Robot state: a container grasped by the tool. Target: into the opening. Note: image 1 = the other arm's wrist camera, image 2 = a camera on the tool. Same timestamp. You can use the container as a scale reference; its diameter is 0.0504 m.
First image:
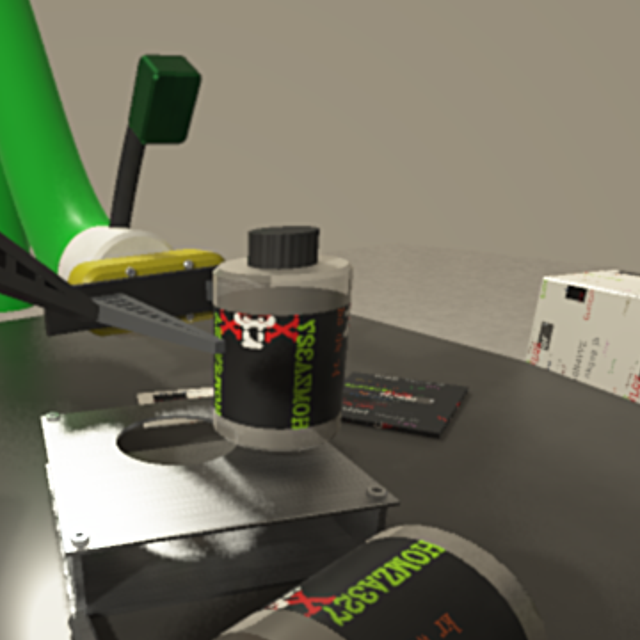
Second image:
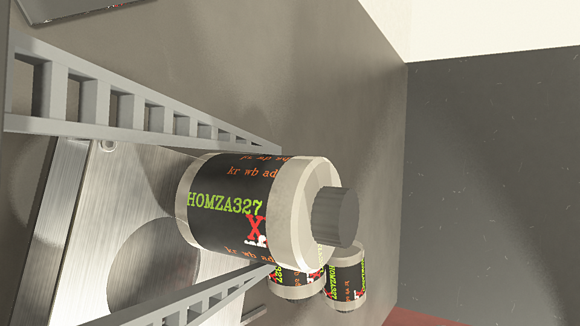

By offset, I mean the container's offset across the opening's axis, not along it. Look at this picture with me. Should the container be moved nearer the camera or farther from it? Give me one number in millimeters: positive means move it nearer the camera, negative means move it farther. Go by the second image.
+12.7 mm

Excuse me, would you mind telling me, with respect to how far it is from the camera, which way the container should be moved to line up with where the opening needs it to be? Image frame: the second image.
Nearer the camera

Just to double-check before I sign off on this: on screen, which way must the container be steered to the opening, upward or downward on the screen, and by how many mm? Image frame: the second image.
Downward, 39.6 mm

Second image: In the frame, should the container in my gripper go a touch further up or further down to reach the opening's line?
down
